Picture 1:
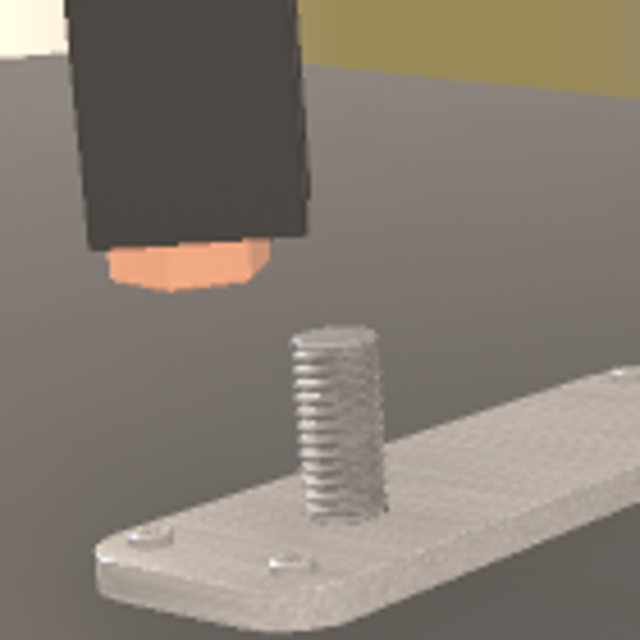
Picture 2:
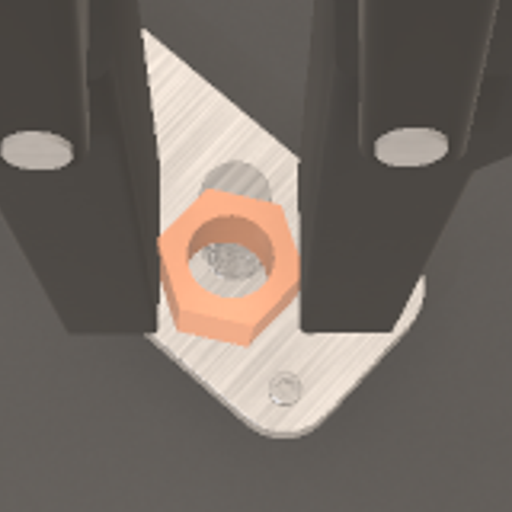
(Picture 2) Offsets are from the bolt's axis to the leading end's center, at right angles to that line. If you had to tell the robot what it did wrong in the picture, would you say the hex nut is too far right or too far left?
I'd say it's too far left.
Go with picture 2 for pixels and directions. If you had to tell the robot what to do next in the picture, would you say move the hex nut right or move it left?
I'd say move it right.
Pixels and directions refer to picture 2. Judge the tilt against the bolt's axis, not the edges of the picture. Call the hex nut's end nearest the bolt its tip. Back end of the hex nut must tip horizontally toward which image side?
Left
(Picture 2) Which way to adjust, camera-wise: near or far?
Far.
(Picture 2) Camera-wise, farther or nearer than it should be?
Nearer
